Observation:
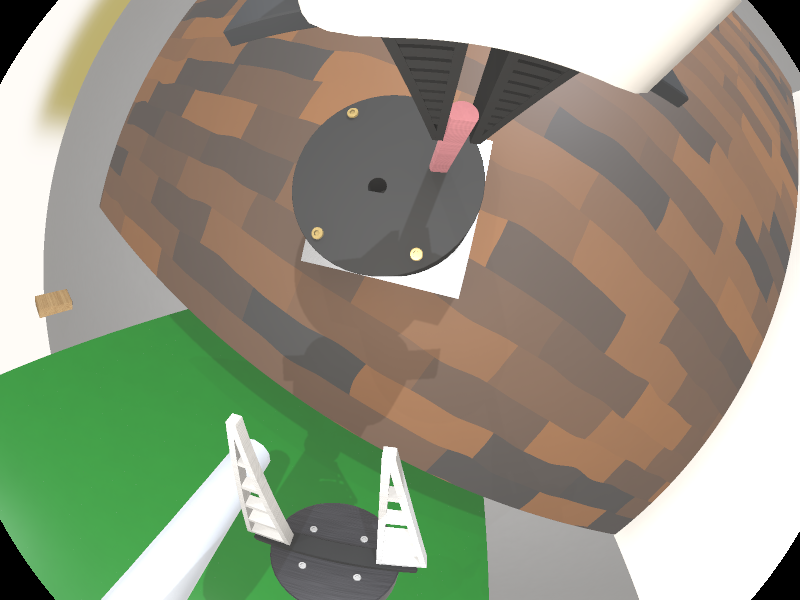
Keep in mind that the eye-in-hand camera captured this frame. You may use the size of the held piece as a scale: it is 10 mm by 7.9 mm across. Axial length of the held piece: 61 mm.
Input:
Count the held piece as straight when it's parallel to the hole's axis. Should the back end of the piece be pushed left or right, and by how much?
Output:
Left, 7°

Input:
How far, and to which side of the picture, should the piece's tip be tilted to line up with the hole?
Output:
7° to the right

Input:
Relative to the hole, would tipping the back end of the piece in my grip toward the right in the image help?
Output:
No

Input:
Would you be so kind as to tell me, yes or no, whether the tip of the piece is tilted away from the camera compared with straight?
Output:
Yes

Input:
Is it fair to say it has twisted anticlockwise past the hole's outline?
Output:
Yes

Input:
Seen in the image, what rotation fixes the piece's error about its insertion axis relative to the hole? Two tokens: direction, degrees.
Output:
clockwise 12

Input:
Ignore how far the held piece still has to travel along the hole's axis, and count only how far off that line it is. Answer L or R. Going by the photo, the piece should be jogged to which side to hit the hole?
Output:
L
